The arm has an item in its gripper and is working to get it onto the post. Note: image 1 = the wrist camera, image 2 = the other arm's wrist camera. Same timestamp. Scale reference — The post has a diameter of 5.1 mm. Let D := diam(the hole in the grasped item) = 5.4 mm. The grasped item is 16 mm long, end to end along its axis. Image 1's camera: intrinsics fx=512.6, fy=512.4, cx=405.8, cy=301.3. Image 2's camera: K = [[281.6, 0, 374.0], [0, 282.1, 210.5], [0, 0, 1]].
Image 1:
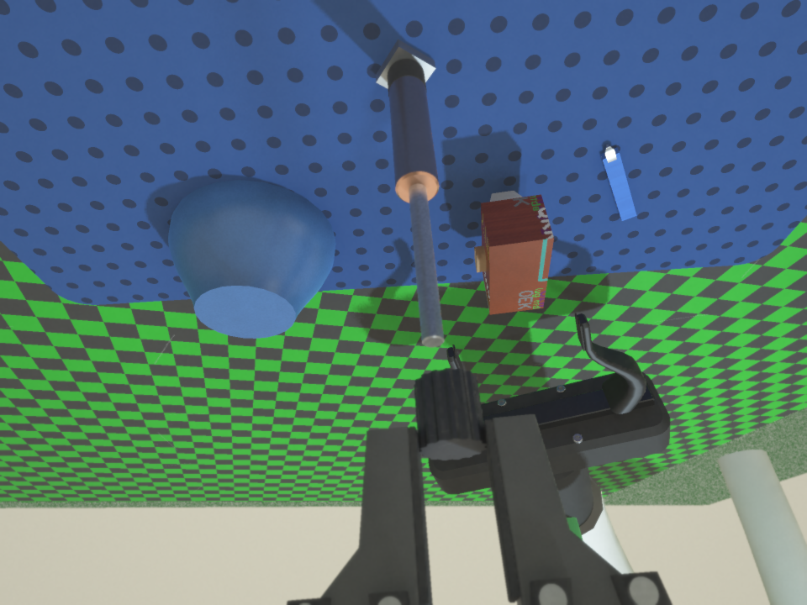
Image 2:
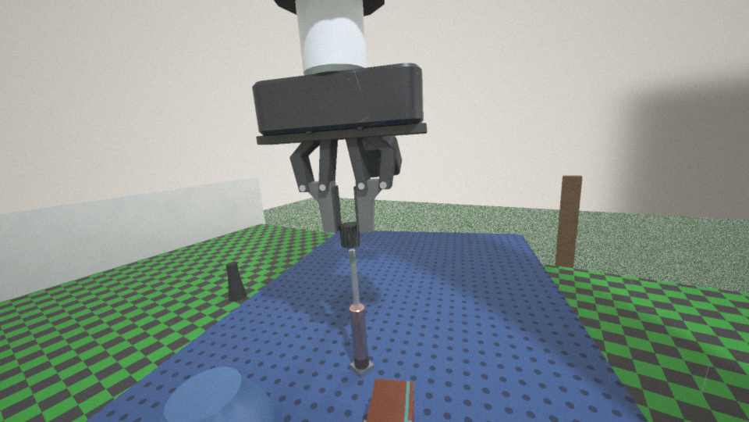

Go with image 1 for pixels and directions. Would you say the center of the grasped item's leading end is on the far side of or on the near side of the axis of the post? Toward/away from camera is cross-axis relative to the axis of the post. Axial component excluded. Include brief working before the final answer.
Image 1: leading end at (445, 382), post at (433, 342)
Image 2: leading end at (350, 244), post at (351, 250)
Let g be the gap along the axis, d the offset away from image 1's camera, and s the offset to the right in image 1
s ≈ 1.8 mm
In image 1 it looks 9.4 mm out along the axis: 0.87 g + 0.48 d = 9.4
In image 2 it looks 3.9 mm out along the axis: 0.94 g - 0.33 d - 0.11 s = 3.9
Solving: g = 6.9 mm, d = 7.1 mm
So: Far side
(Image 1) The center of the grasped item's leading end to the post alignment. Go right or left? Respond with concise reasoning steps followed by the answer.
Leading end at (445, 382), post at (433, 342)
Gap along the axis ≈ 6.9 mm
Pushed straight on, it lands at (442, 356)
Its miss has a component of 7.8 px right
Scale that way ≈ 4.27 px/mm
Offset = 7.8 / 4.27 = 1.8 mm
So: Left
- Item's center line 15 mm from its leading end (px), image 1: (452, 445)
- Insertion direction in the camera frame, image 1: [-0.06, -0.83, 0.56]
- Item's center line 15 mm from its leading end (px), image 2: (349, 225)
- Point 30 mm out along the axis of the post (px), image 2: (348, 212)
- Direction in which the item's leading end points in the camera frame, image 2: [0.06, 0.97, 0.22]
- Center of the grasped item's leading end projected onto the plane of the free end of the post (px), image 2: (351, 253)
